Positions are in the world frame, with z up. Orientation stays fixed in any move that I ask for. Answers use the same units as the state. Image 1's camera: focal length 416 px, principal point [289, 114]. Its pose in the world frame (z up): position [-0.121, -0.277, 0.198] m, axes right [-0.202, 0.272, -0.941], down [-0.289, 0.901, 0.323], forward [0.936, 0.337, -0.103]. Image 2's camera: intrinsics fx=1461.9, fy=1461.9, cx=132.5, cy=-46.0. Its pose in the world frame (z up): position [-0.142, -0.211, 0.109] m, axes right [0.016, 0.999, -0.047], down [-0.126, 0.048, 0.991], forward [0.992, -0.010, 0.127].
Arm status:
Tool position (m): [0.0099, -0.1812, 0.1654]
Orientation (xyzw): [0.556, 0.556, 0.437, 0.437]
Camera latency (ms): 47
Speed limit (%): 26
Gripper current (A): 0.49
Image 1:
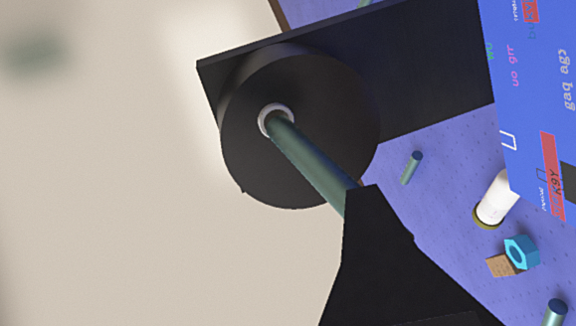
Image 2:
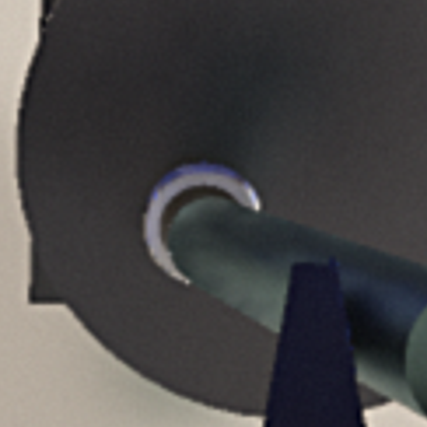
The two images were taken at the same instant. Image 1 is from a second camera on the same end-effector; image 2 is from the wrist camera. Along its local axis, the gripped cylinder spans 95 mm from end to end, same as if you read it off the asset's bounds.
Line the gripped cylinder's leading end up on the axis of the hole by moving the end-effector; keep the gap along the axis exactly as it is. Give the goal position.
[0.0099, -0.1823, 0.1650]
